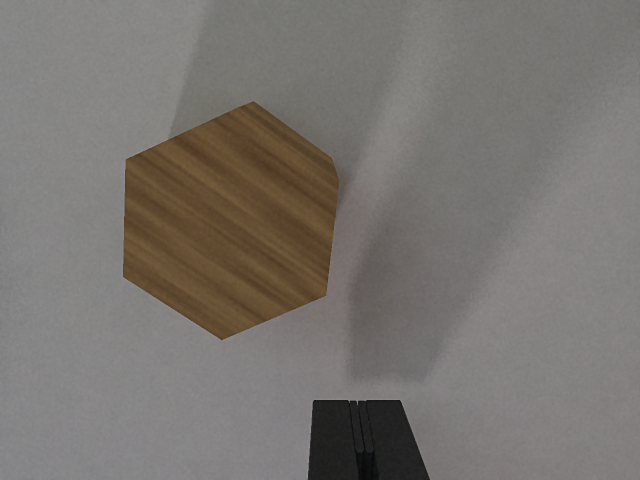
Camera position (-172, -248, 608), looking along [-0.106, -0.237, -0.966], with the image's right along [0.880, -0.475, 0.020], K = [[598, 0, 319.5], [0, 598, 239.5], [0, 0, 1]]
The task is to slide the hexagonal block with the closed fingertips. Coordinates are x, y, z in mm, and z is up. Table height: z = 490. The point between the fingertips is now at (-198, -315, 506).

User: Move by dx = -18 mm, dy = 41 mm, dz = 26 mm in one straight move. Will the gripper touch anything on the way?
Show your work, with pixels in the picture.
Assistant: Path of the gripper's tip: (355, 450) to (124, 393)
Height above the table: 16 mm to 41 mm
Nothing is in the way.
Answer: No

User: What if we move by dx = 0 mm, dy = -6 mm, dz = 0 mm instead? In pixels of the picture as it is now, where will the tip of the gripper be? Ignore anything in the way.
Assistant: (370, 474)

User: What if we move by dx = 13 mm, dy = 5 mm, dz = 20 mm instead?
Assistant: (423, 464)
